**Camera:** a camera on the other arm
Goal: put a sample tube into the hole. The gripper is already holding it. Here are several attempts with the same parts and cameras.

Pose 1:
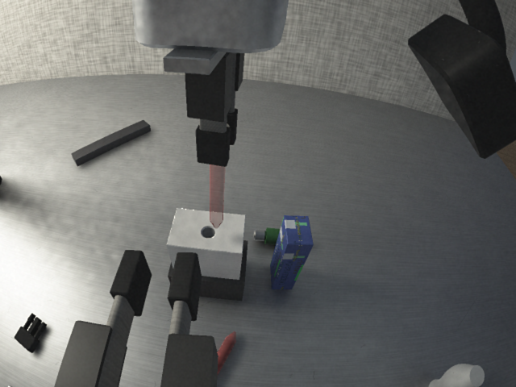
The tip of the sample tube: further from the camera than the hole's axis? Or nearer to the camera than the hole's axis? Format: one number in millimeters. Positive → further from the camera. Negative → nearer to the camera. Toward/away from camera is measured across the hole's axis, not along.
-2
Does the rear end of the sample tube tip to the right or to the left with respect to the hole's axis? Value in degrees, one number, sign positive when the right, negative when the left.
+1
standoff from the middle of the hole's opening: 9 mm

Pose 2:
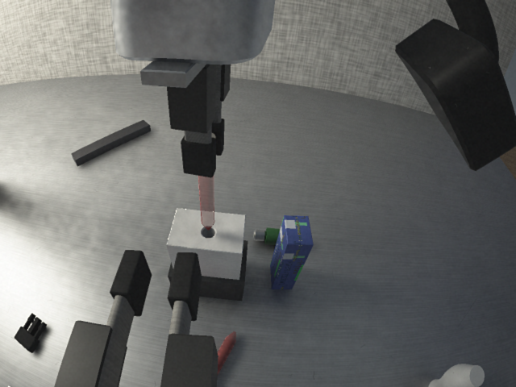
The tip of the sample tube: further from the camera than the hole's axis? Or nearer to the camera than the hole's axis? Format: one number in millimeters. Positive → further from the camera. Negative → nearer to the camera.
0
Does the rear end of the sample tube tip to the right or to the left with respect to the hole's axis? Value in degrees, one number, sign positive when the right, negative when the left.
0
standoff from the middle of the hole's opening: 4 mm

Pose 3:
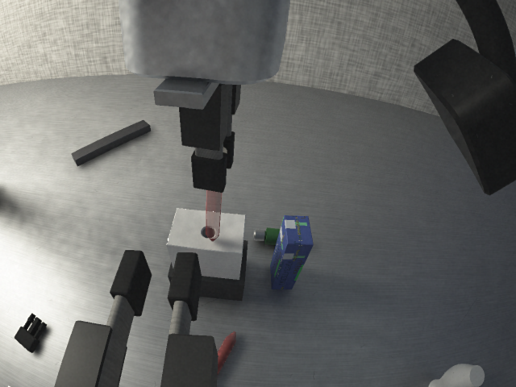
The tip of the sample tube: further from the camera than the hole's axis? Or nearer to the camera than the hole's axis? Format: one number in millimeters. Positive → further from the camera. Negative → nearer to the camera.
-8
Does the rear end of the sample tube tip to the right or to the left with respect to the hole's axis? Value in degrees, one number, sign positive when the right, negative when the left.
+2
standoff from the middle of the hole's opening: 0 mm
